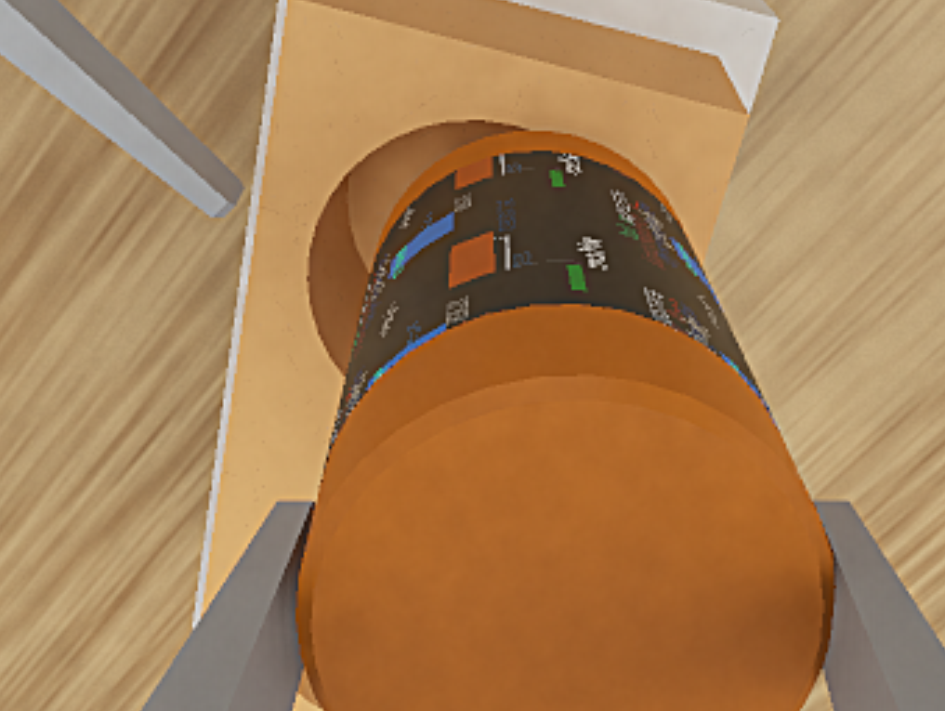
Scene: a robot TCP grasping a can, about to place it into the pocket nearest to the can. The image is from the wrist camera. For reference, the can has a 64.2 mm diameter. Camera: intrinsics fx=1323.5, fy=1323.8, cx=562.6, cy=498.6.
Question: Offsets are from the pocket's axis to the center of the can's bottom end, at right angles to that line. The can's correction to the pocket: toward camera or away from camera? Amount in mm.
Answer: Away from camera, 6.0 mm.

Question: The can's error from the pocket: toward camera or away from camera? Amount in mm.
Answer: Toward camera, 6.0 mm.

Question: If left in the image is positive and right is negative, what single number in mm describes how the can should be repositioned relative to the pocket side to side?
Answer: +11.5 mm

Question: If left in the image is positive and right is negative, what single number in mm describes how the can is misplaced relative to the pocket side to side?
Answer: -11.5 mm

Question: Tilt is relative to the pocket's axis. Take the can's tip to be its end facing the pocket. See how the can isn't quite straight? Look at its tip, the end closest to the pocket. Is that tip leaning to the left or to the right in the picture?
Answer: Left

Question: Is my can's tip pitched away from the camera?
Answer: Yes.

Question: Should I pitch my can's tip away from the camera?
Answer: No.
